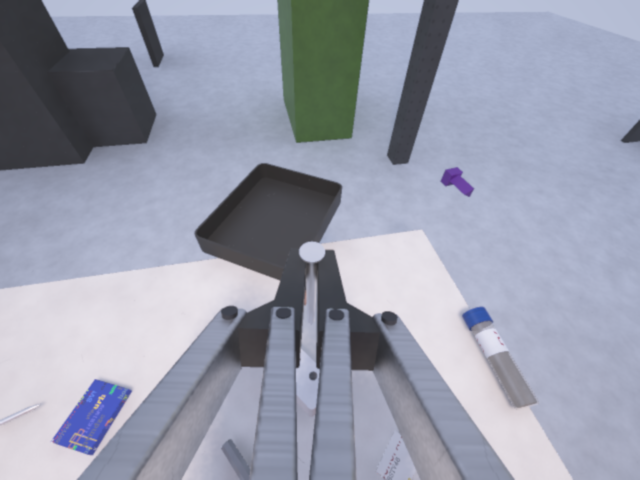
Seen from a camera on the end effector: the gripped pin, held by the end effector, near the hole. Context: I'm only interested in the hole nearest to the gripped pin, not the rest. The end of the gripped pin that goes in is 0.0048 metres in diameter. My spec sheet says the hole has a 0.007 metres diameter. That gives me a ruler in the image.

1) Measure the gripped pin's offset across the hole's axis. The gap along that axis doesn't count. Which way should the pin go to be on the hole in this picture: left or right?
right

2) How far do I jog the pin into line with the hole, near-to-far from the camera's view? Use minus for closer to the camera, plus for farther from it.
-6 mm
